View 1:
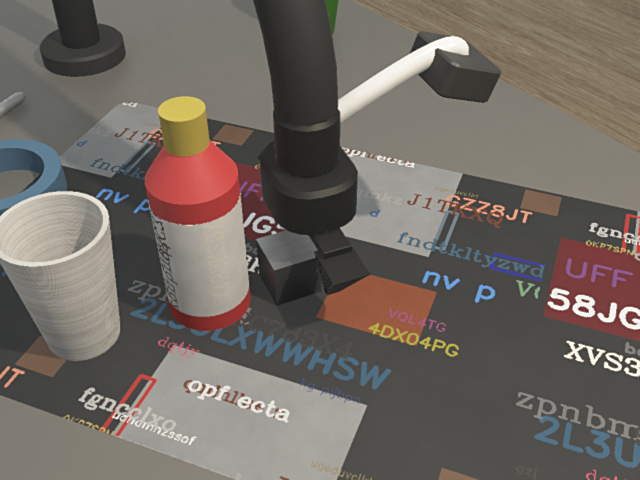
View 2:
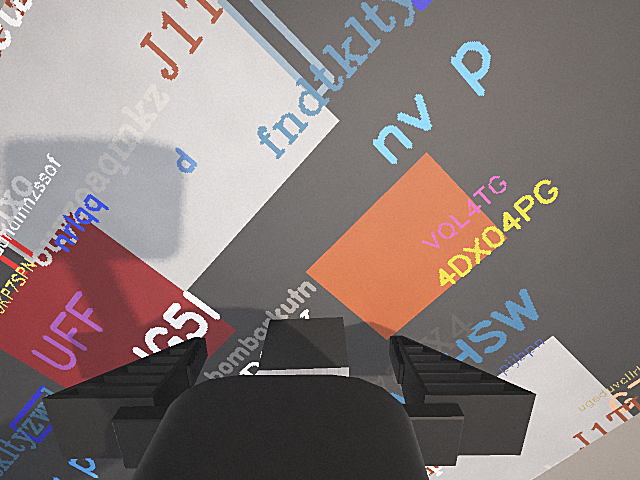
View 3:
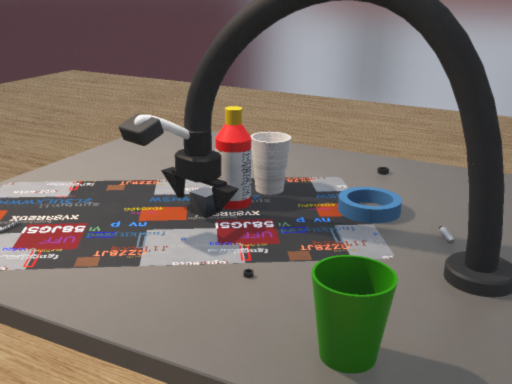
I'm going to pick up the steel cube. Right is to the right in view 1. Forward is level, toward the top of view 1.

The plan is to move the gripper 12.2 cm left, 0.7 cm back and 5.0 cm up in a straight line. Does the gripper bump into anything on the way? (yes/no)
yes
